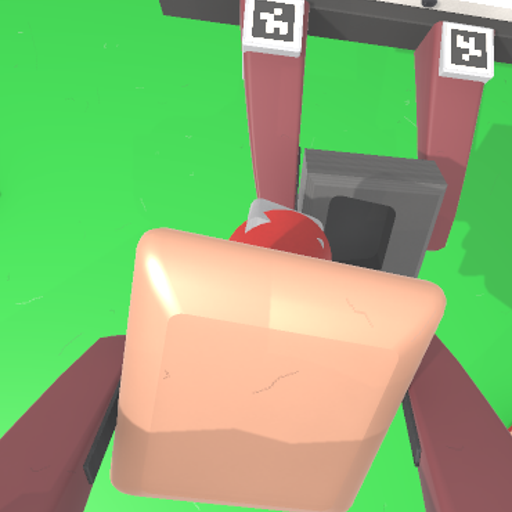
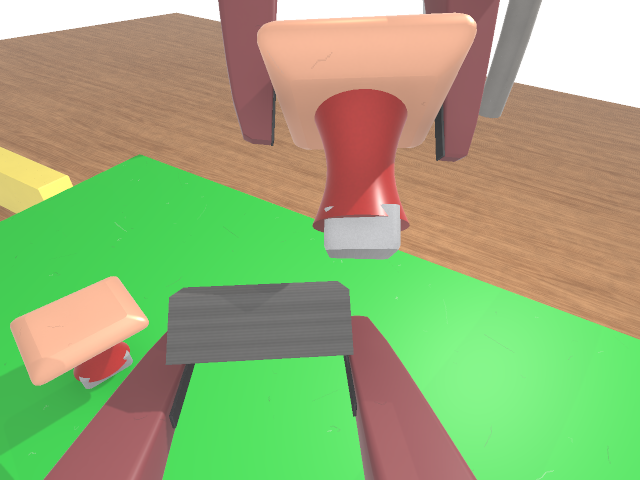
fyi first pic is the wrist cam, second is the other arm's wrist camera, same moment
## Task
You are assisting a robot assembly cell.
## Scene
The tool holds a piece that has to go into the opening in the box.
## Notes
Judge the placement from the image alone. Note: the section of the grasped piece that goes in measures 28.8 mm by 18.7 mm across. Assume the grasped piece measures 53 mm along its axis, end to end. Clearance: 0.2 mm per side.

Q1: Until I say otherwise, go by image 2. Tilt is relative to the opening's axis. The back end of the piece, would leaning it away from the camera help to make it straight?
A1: Yes
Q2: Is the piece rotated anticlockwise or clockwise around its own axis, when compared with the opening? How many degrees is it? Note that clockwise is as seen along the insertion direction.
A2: 7 degrees clockwise
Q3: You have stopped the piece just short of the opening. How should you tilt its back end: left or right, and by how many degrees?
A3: Left, 4°
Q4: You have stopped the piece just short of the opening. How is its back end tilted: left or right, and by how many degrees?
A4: Right, 4°
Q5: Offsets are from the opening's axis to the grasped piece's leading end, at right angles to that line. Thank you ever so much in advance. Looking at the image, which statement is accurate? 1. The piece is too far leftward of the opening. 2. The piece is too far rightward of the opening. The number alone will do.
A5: 2
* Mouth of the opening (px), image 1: [356, 240]
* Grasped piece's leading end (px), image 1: [278, 250]
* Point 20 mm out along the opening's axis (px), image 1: [366, 289]
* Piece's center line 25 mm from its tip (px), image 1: [272, 314]
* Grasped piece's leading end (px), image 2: [360, 254]
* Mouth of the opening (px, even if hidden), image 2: [280, 291]
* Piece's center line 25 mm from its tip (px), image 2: [360, 167]
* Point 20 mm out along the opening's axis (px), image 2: [278, 220]
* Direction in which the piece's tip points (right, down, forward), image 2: [-0.02, 0.99, -0.14]
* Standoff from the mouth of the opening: 8.8 mm
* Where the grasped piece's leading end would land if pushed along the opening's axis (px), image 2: [362, 286]
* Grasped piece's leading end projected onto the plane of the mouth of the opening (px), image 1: [277, 230]
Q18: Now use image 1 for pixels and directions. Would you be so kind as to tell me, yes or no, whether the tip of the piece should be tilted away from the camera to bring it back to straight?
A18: No
